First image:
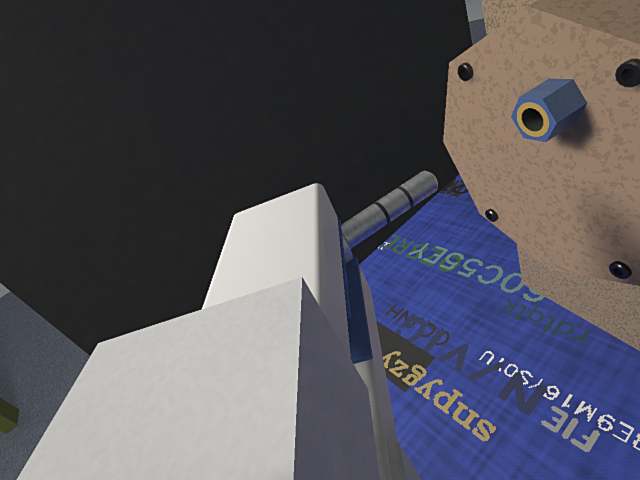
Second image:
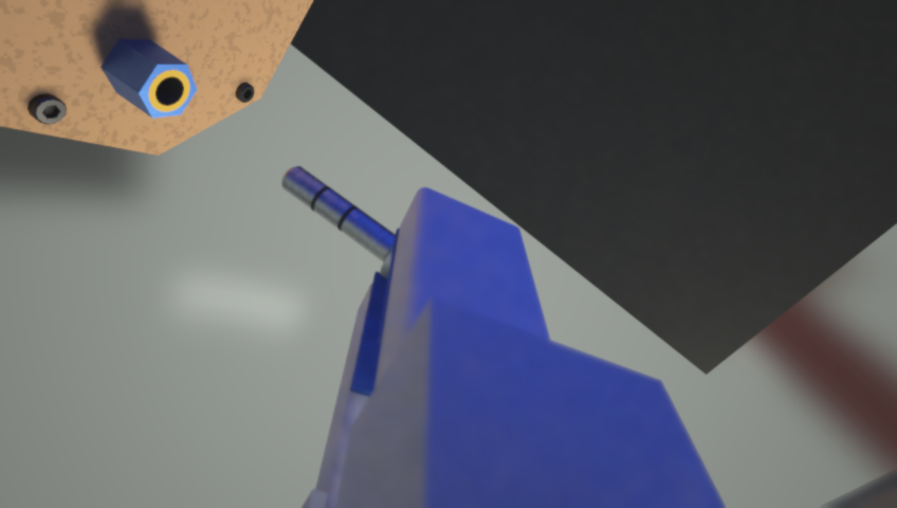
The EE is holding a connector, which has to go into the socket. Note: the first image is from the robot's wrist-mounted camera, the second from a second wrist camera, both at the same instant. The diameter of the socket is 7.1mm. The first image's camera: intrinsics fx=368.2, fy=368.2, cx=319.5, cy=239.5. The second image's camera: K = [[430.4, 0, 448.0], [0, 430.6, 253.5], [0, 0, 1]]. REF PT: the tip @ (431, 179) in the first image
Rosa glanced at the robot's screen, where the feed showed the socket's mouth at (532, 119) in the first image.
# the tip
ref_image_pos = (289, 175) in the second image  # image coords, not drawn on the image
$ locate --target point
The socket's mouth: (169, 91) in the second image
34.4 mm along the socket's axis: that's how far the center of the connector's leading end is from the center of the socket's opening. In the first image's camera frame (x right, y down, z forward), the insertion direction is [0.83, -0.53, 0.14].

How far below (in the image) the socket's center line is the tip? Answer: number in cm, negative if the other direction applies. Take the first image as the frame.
-0.1
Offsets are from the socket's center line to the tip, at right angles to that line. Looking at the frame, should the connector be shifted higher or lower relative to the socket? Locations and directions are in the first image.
Lower
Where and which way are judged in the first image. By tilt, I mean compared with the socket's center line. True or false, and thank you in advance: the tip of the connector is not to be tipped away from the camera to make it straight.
True
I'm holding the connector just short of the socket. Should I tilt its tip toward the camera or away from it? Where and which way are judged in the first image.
Toward the camera.
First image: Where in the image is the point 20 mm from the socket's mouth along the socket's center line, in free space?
(476, 155)
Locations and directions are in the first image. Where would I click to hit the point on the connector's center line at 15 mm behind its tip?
(387, 209)
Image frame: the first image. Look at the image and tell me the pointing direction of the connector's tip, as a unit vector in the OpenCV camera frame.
[0.82, -0.54, 0.17]
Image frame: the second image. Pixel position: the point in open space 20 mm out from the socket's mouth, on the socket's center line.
(237, 137)
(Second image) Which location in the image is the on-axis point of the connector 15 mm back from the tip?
(342, 213)
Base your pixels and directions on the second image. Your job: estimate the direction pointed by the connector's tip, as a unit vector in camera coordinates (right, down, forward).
[-0.81, -0.57, 0.13]
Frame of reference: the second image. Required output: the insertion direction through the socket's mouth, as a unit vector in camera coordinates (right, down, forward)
[-0.82, -0.56, 0.10]
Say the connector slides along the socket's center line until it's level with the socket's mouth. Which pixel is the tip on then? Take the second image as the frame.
(172, 95)
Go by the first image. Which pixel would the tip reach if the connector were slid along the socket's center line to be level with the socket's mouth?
(529, 116)
